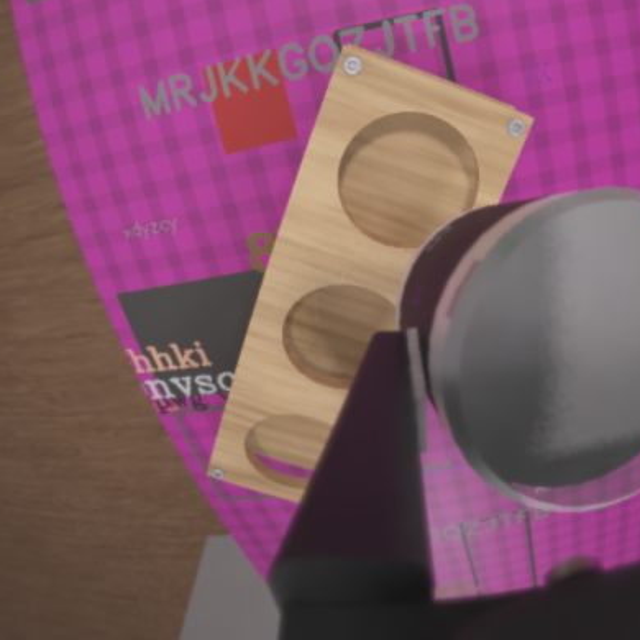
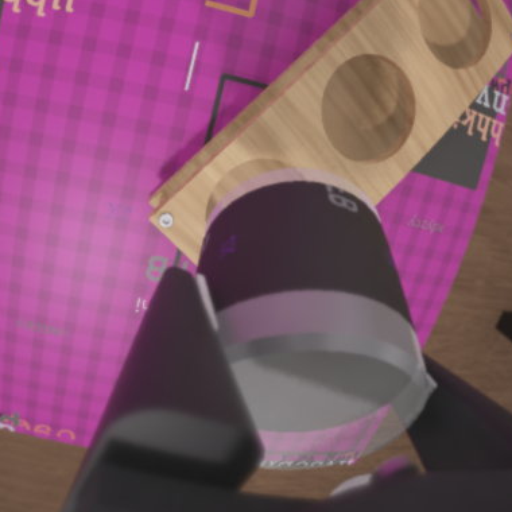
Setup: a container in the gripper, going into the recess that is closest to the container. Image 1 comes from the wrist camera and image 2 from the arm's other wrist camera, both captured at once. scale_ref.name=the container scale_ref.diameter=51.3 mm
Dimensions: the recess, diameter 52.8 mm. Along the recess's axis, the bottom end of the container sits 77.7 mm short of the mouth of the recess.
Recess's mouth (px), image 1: (408, 182)
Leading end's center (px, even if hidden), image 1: (499, 309)
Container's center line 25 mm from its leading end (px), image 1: (537, 326)
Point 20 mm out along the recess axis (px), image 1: (412, 199)
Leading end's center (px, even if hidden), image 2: (293, 243)
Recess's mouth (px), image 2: (261, 214)
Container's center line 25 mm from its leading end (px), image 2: (296, 307)
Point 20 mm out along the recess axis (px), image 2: (273, 229)
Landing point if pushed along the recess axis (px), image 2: (239, 179)
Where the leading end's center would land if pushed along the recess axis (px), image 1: (455, 207)
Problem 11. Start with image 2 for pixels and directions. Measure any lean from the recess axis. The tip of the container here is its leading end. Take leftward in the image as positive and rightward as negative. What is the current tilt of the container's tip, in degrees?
-13°
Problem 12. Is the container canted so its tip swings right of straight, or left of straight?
Right
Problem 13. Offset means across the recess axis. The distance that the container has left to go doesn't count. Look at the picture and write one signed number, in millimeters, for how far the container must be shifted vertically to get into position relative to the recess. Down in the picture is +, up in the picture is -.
+16.6 mm
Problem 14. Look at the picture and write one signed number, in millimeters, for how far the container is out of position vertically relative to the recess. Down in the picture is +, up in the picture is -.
-16.6 mm
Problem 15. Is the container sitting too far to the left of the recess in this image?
Yes
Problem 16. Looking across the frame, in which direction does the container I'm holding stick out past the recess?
To the left.
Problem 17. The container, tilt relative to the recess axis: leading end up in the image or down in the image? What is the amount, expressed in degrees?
Up, 17°
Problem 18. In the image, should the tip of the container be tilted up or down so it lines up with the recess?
down
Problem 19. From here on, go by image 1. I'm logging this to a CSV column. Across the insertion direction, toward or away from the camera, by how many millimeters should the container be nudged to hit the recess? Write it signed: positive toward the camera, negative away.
15.2
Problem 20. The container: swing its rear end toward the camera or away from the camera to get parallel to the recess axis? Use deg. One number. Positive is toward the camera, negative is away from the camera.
-18
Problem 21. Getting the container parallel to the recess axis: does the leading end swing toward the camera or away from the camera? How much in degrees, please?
Toward, 18°
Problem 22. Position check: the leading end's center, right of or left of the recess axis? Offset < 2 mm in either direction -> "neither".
Right
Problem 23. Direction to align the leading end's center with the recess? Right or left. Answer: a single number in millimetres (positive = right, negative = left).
-13.3
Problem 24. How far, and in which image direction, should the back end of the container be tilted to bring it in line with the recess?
11° to the left
